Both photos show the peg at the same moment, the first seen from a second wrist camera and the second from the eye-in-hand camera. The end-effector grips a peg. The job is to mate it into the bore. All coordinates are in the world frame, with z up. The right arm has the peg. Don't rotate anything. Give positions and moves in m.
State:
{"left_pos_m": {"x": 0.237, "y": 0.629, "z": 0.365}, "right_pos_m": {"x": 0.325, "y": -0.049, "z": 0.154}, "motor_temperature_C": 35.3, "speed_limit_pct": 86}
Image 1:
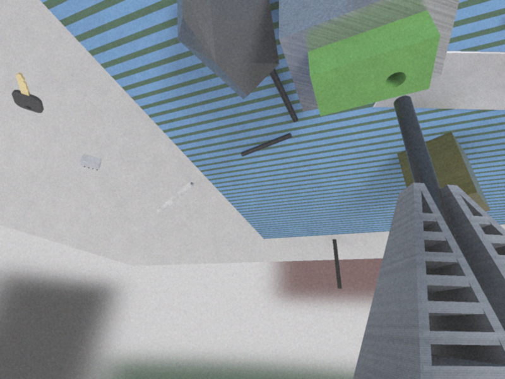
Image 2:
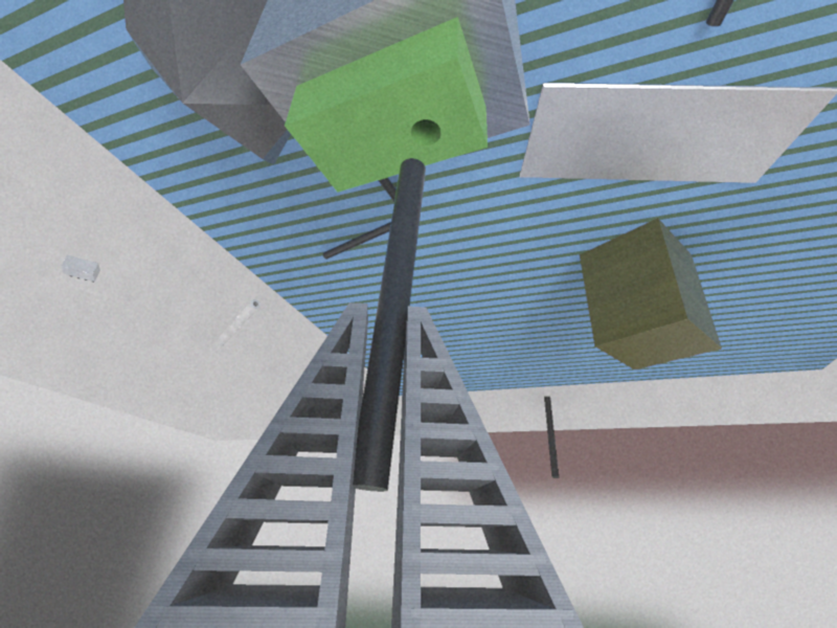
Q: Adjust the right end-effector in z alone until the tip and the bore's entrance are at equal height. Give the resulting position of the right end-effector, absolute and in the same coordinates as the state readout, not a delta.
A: {"x": 0.325, "y": -0.049, "z": 0.138}

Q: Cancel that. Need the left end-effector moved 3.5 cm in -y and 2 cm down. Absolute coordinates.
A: {"x": 0.237, "y": 0.594, "z": 0.345}
